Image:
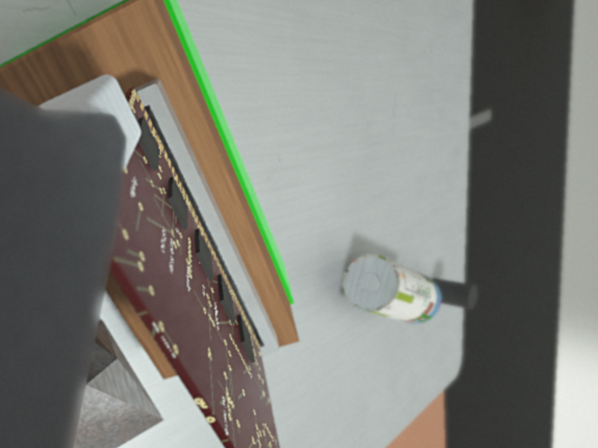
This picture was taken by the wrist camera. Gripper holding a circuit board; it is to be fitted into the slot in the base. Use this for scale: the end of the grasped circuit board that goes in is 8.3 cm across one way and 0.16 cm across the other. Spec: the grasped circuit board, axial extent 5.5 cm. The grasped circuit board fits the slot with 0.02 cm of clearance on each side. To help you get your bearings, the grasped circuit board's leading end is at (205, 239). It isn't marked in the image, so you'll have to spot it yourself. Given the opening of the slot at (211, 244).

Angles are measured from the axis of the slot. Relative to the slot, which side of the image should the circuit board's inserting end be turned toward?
Right
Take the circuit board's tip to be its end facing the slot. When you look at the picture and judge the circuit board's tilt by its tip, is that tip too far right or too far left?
The tip is too far left.
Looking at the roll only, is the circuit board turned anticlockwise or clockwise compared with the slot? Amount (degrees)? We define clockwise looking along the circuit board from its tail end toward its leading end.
Clockwise, 1 deg
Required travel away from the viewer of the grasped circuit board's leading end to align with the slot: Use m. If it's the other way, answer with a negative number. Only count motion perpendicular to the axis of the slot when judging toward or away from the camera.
0.007
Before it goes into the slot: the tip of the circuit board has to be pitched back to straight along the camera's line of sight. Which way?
Away from the lens
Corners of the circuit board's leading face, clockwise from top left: (131, 97), (138, 94), (257, 340), (252, 342)
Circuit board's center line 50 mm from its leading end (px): (218, 407)
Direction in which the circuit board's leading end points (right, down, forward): [0.00, -0.52, 0.85]
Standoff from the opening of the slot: 0.008 m
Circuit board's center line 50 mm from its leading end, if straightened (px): (202, 400)
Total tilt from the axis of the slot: 3 deg
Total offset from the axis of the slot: 0.007 m
